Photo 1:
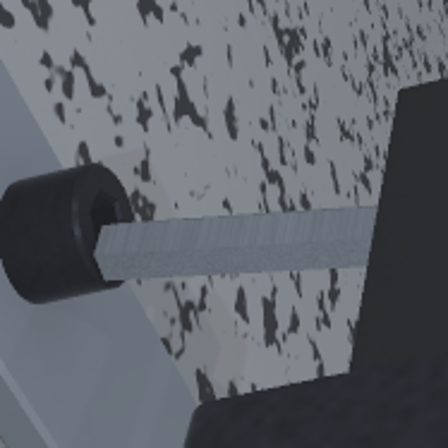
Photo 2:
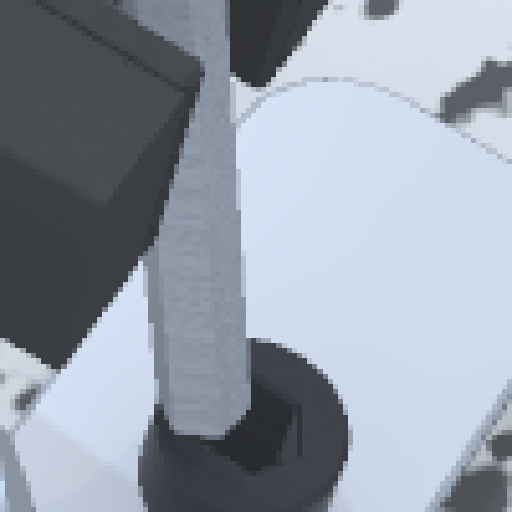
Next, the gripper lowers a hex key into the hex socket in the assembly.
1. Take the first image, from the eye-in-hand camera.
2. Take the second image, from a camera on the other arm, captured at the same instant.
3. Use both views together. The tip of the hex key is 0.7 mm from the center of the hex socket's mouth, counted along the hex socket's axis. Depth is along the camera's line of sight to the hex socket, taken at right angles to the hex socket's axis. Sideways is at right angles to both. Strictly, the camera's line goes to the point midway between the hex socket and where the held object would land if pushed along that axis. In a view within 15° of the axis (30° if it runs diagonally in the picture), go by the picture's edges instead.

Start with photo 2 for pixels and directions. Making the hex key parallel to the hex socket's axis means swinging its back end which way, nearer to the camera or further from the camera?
nearer
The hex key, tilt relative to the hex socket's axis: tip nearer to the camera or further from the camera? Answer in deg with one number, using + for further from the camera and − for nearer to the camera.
-2
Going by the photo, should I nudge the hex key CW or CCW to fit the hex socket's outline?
Nudge it 23° CW.
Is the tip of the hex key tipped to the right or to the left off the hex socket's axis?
right
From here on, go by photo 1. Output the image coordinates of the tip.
(110,251)
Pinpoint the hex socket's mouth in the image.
(108,224)
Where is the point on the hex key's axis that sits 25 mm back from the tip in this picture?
(345,237)
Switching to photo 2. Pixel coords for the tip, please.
(203,403)
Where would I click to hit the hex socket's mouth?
(253,424)
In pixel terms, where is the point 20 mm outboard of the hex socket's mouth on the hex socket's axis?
(305,278)
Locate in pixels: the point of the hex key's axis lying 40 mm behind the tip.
(175,29)
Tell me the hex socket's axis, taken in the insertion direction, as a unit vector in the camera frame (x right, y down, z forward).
[-0.04, 0.59, 0.81]
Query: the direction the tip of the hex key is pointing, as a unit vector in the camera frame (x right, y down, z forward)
[0.14, 0.66, 0.74]
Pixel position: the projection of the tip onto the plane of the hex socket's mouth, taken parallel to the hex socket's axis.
(202,407)
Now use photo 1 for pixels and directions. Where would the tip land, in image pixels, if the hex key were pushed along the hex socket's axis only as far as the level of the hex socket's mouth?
(103,253)
